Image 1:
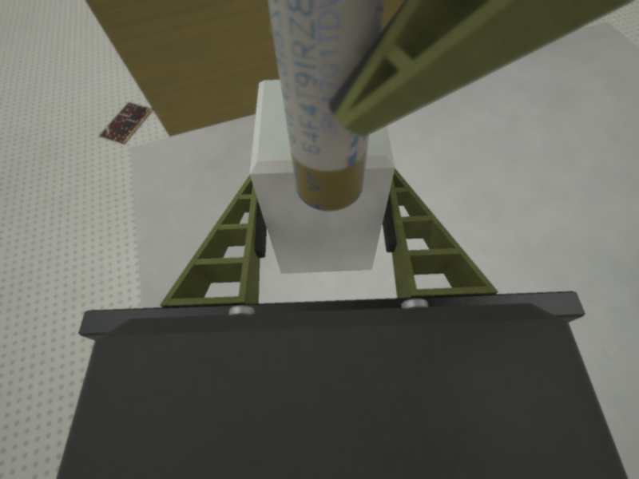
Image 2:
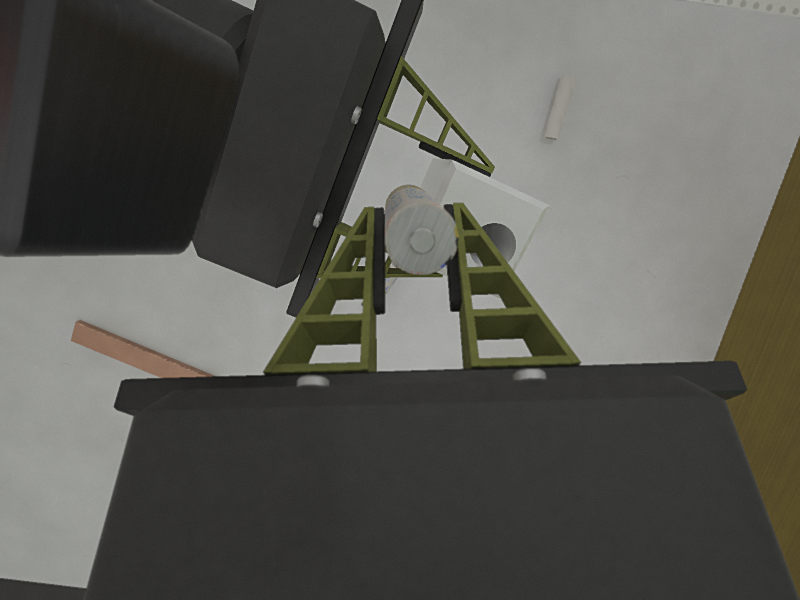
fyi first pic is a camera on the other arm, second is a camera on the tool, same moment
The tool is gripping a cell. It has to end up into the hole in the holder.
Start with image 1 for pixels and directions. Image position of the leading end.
(329, 185)
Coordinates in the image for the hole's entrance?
(325, 98)
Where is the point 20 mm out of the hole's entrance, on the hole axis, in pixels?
(324, 15)
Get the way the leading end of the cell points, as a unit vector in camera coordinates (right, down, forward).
[0.04, 0.51, 0.86]
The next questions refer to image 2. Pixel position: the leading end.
(408, 208)
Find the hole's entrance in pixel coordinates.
(492, 246)
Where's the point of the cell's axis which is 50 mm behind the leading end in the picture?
(421, 240)
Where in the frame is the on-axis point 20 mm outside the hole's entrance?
(510, 261)
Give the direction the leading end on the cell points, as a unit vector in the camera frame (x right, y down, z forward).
[-0.03, -0.33, 0.94]
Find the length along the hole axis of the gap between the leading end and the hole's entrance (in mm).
0.8 mm
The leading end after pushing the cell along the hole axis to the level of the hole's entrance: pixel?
(408, 208)
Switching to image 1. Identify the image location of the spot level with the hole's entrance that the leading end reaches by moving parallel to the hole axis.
(329, 187)
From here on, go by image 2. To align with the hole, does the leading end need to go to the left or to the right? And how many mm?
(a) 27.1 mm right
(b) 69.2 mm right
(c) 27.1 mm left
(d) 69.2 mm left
a
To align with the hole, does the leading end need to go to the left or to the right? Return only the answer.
right
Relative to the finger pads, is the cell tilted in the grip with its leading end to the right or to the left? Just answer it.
left
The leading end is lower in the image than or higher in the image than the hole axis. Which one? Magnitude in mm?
higher, 12.2 mm
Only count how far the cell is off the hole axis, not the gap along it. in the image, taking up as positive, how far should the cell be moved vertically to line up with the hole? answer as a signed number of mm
-12.2 mm
